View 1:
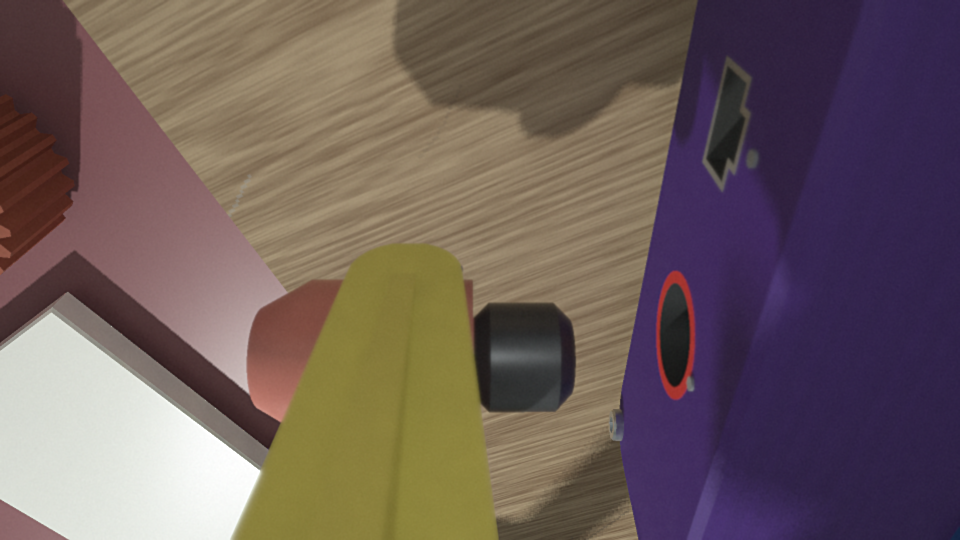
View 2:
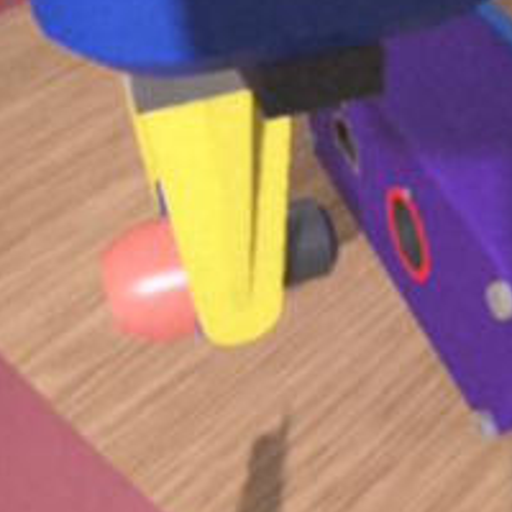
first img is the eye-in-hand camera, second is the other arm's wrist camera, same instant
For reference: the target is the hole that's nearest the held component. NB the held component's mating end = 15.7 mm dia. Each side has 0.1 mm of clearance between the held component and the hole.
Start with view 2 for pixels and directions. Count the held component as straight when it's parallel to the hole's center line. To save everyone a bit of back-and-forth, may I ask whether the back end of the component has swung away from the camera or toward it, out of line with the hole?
Toward
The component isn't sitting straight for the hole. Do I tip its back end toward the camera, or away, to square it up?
Away
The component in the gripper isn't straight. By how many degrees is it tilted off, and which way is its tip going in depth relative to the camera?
2.0°, tip away from the camera
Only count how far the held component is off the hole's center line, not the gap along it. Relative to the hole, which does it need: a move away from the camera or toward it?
away
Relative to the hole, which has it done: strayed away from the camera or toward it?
toward
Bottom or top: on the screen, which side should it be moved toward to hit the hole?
bottom
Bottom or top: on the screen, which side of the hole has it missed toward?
top
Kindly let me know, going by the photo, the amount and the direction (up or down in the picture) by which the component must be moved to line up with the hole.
Down, 4.5 mm
